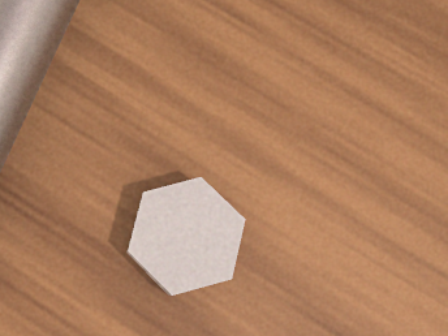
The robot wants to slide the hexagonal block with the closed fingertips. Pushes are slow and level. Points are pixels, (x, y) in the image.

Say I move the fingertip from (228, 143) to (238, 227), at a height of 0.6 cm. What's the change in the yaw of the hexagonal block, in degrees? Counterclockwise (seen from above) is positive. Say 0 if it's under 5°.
-22
